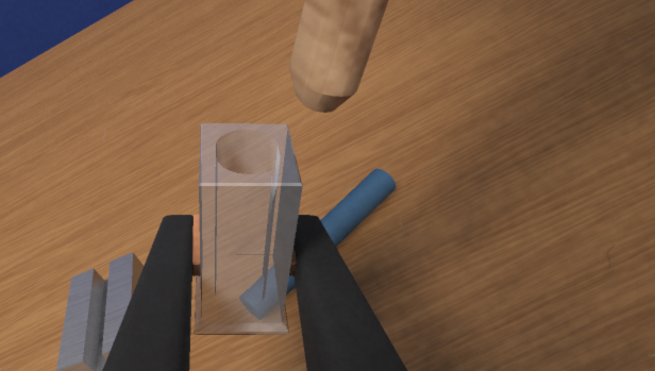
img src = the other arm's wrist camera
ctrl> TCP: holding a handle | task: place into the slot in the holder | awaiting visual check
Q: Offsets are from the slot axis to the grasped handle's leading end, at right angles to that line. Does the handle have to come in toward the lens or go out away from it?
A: out
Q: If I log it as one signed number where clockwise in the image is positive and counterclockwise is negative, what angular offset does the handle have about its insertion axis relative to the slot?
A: -16.6°
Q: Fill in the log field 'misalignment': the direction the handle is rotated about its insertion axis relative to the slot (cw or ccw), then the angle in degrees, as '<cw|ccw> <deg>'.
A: ccw 16.6
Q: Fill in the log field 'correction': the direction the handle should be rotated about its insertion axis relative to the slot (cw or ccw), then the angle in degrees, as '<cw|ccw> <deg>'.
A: cw 16.6
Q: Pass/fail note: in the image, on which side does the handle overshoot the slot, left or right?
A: Right
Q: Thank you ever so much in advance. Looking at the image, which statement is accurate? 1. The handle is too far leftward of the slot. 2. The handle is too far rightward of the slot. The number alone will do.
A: 2
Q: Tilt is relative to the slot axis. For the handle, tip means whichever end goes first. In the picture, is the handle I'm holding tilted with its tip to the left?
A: Yes
